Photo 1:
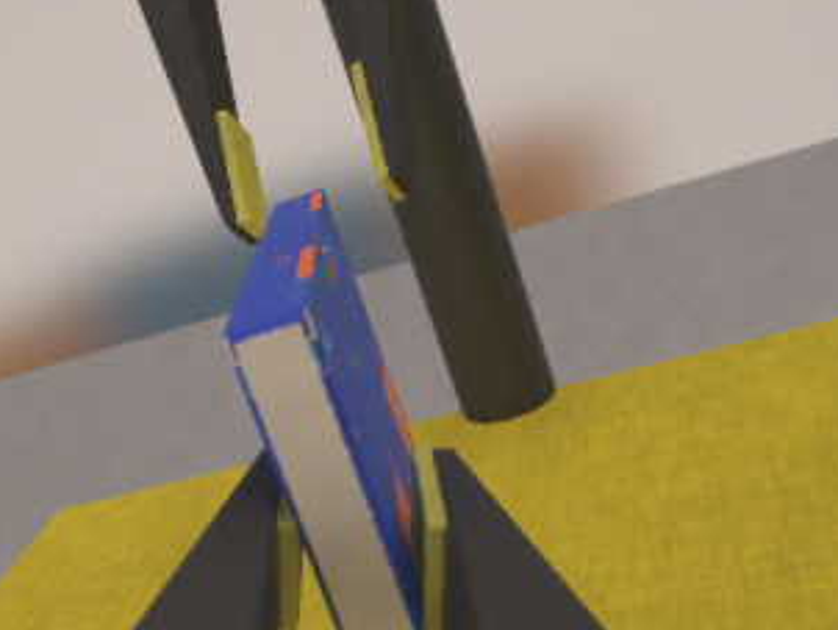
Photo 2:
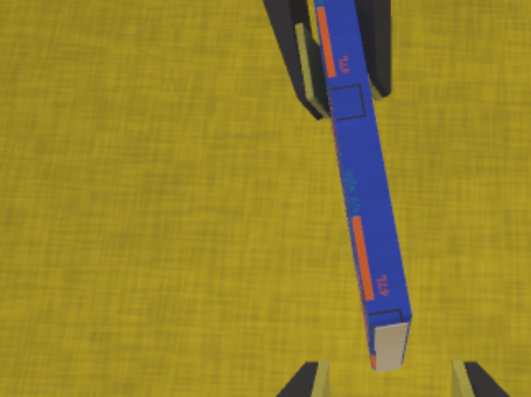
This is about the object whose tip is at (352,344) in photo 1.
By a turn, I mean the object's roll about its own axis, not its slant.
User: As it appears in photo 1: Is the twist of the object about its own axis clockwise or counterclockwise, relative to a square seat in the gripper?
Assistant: Counterclockwise

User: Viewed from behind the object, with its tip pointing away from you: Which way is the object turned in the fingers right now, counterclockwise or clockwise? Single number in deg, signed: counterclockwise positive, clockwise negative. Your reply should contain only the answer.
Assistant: 19.4
